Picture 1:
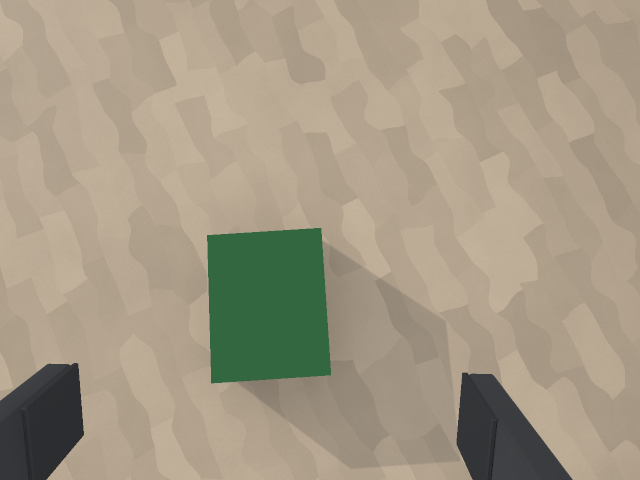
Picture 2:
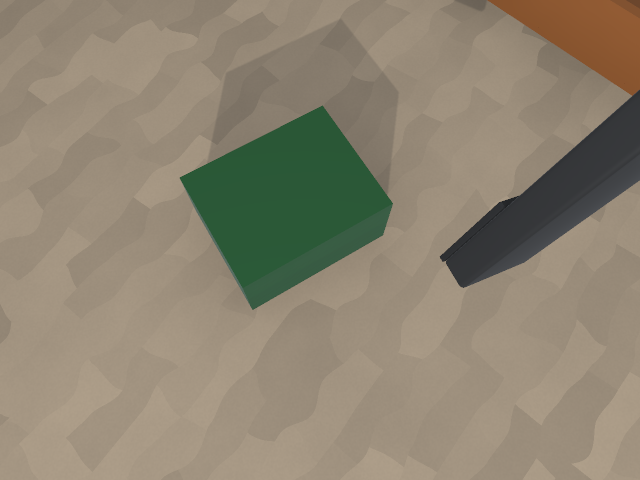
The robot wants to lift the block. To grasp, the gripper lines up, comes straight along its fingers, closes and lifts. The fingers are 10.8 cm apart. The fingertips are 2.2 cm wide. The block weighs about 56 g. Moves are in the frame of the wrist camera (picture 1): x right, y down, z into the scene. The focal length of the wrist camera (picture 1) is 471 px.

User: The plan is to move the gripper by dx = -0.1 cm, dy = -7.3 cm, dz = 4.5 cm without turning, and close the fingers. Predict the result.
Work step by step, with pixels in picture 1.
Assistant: Open fingertips: (138, 169) and (420, 176)
Their height above the table: 2.7 cm
Way in: clear.
Between the pads: nothing. They close 0.9 cm to the side of it.
Answer: The fingers miss it, and close on air.

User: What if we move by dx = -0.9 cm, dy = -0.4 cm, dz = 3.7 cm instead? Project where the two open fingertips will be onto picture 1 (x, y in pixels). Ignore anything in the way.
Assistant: (106, 353) and (403, 360)

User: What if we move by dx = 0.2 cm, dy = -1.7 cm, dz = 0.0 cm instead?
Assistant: (87, 339) and (464, 348)
